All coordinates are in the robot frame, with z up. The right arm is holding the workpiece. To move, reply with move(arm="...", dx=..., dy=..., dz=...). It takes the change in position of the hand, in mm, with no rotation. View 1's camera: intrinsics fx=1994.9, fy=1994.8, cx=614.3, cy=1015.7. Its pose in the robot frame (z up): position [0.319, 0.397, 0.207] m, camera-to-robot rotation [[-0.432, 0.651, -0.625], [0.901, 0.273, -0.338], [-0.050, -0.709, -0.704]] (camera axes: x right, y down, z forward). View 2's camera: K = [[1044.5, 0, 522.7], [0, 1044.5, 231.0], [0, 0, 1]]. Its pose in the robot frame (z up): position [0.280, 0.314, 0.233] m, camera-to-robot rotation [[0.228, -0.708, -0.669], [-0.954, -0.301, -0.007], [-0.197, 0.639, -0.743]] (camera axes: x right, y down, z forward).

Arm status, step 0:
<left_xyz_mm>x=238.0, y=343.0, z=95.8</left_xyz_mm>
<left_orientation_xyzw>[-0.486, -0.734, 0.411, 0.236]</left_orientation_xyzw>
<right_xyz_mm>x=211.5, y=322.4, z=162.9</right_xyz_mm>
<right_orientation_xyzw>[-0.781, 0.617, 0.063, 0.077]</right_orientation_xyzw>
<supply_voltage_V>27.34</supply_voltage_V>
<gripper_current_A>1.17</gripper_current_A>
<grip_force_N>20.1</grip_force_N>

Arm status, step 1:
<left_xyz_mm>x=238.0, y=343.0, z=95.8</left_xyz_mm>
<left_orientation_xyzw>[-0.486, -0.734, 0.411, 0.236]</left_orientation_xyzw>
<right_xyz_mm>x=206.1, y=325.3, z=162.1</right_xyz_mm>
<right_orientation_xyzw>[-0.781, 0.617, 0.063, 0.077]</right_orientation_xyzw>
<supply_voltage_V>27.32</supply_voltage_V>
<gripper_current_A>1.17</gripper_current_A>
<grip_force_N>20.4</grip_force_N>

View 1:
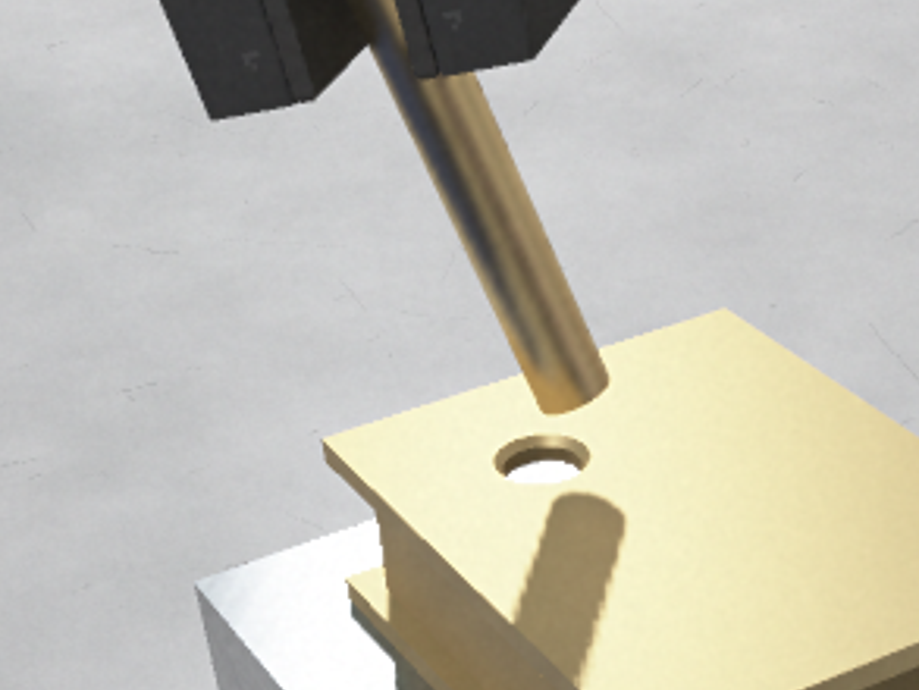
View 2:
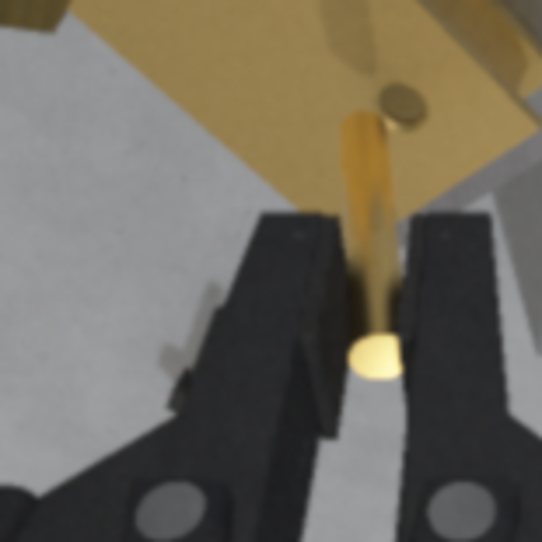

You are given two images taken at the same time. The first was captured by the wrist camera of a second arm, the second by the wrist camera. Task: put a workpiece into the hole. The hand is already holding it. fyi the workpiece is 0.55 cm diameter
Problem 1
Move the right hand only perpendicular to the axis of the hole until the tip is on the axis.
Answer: move(arm="right", dx=0.8, dy=-2.7, dz=0.0)
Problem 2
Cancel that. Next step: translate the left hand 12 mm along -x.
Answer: move(arm="left", dx=-12.0, dy=0.0, dz=0.0)
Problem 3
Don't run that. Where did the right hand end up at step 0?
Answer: x=211.5, y=322.4, z=162.9
